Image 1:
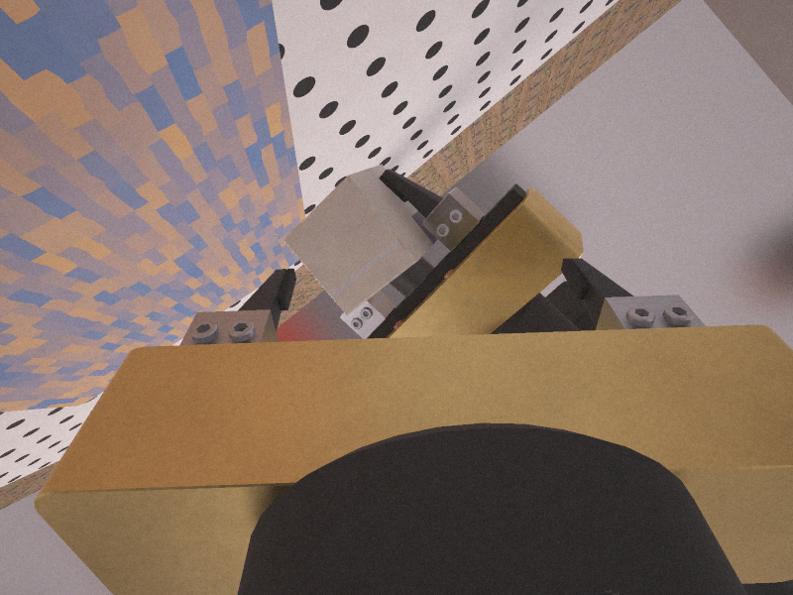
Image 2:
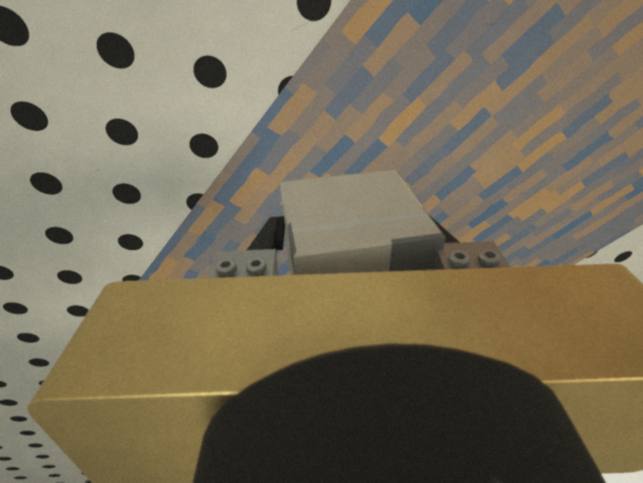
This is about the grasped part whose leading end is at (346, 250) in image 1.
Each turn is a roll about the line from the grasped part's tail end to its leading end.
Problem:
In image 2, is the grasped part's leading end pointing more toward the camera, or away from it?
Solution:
away
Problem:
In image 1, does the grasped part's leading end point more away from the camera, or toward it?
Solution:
toward
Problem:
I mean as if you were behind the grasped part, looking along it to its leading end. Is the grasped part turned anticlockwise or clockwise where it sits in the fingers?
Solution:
anticlockwise
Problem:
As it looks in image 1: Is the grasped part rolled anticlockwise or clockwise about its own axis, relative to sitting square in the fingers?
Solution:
clockwise
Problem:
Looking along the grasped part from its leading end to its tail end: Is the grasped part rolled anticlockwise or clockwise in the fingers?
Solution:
clockwise
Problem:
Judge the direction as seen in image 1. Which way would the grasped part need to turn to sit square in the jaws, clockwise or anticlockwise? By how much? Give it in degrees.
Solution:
anticlockwise, 9 degrees
